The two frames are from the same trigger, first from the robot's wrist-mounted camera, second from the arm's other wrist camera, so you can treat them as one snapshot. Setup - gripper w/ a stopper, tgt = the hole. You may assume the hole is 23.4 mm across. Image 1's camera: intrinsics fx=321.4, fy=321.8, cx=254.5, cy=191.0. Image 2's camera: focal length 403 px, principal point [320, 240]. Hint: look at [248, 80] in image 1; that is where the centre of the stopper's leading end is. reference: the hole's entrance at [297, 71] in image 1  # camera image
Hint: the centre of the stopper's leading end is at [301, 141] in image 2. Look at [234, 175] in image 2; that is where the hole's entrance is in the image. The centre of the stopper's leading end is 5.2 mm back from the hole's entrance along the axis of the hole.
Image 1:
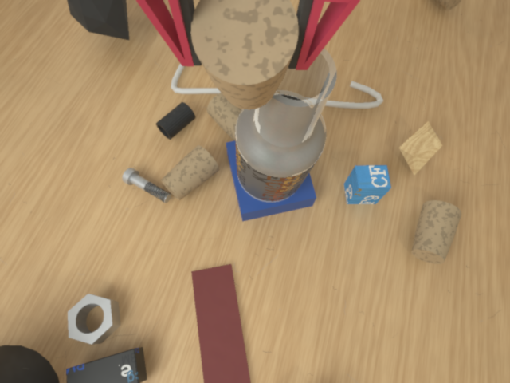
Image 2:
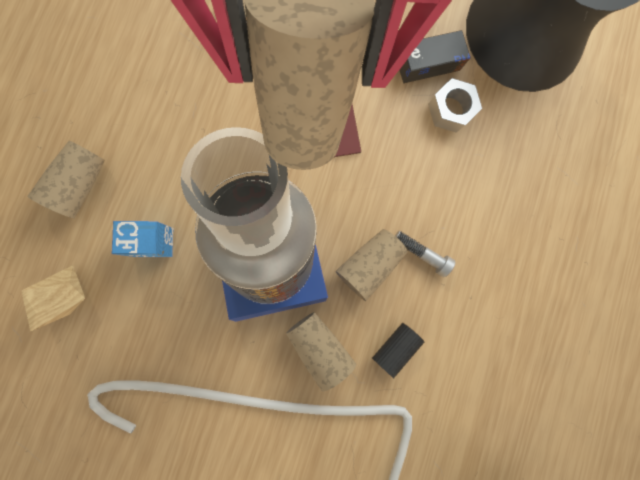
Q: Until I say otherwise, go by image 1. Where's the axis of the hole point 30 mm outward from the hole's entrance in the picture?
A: [316, 4]
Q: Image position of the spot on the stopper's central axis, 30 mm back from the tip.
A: [245, 42]
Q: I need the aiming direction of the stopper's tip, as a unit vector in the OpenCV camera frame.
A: [0.01, -0.04, 1.00]
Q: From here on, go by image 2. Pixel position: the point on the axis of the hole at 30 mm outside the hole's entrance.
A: [209, 113]
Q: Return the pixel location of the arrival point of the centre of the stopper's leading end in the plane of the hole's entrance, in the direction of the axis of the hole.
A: [301, 150]
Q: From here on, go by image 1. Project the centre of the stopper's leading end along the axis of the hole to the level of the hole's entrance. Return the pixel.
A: [248, 88]
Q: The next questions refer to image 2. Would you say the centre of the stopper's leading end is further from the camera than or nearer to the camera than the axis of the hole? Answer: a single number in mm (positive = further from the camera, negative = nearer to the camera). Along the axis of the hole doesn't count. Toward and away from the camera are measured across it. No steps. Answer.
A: 3.9
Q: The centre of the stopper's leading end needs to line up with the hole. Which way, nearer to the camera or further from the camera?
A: Nearer
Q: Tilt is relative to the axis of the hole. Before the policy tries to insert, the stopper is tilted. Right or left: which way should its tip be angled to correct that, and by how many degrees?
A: Right, 6 degrees
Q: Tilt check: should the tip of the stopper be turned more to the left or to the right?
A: right
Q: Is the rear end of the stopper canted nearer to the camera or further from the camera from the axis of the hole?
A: Further
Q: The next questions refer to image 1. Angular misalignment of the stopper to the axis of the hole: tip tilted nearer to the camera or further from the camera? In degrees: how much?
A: Further, 17 degrees
